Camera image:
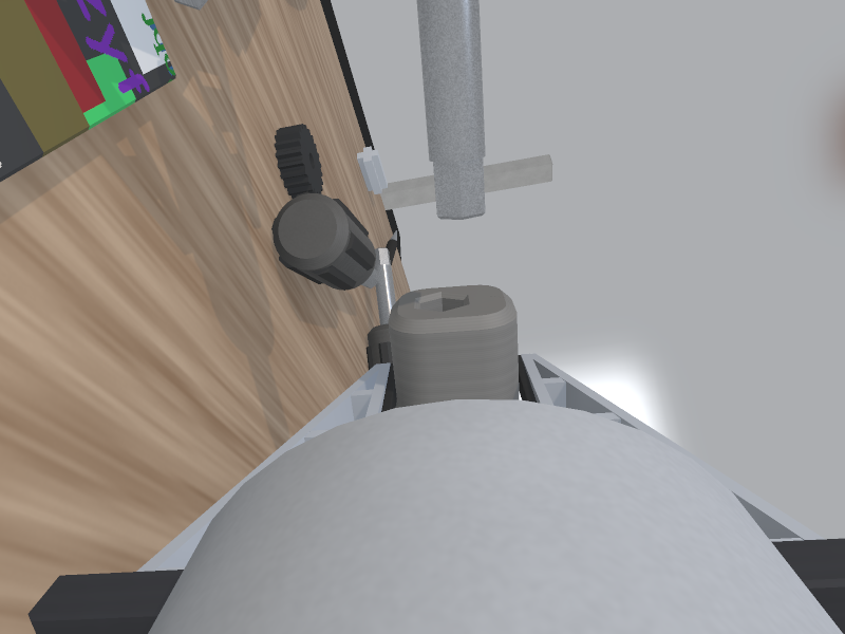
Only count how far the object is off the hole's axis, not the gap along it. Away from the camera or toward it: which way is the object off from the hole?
toward
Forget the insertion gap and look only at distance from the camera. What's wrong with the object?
Too close to the camera.
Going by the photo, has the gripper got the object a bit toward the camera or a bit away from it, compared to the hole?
A bit toward the camera, 4.7 mm.
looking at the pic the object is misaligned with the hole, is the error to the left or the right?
to the right
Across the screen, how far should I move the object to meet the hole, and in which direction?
4.8 mm to the left
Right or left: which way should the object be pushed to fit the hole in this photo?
It should be pushed to the left.
